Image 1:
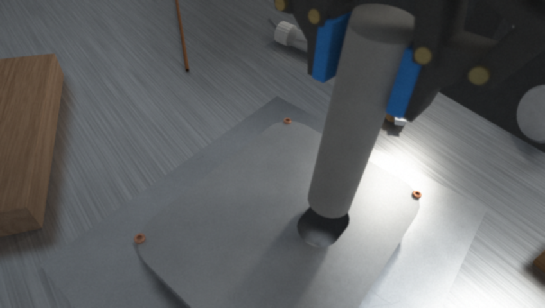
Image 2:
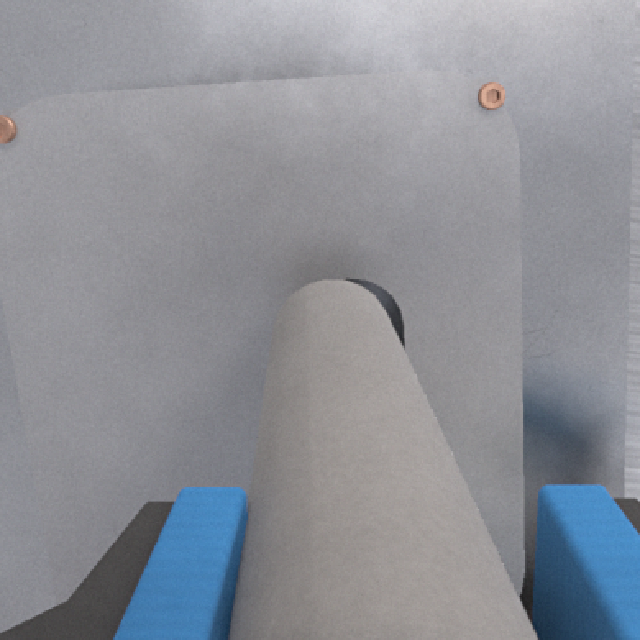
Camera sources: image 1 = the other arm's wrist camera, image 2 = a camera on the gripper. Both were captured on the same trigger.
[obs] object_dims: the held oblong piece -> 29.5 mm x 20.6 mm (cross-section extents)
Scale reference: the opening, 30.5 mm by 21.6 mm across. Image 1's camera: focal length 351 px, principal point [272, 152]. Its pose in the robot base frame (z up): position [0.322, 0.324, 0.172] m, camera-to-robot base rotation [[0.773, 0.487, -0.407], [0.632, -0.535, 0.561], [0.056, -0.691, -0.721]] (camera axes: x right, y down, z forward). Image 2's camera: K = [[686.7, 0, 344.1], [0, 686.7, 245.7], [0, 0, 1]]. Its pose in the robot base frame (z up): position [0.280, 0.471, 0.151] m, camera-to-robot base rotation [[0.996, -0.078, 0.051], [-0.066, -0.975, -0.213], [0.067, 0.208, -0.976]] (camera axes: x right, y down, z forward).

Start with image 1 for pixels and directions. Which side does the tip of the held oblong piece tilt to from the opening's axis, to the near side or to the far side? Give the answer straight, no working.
Near side
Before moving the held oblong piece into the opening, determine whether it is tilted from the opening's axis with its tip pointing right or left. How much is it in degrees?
Left, 1°
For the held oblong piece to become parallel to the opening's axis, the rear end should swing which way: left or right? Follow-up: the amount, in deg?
Left, 1°
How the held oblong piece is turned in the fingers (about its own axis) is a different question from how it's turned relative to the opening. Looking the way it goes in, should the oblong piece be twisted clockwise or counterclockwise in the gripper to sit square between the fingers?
It should be twisted clockwise in the gripper.
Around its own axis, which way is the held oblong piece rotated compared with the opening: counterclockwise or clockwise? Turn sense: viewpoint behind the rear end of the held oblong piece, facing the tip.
Counterclockwise
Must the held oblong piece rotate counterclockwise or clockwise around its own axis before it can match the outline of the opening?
Clockwise
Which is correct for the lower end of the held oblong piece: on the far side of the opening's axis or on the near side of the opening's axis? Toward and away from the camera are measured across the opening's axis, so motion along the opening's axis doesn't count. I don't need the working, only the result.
Far side
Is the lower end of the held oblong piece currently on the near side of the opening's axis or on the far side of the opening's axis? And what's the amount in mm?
Far side, 5.8 mm
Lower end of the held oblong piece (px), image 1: [330, 193]
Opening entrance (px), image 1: [323, 221]
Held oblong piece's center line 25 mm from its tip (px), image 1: [342, 156]
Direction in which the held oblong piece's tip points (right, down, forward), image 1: [-0.08, 0.71, 0.70]
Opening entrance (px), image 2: [351, 352]
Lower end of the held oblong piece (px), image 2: [343, 359]
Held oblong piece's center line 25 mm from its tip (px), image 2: [354, 419]
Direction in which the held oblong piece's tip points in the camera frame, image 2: [-0.06, -0.17, 0.98]
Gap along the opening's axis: 16.5 mm
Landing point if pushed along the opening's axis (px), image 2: [337, 328]
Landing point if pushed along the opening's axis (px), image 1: [325, 212]
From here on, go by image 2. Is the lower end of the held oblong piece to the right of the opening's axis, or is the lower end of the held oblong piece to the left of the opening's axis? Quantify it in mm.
Left, 1.8 mm
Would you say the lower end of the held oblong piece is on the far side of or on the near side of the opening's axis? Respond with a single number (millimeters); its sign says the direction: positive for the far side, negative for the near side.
-5.5
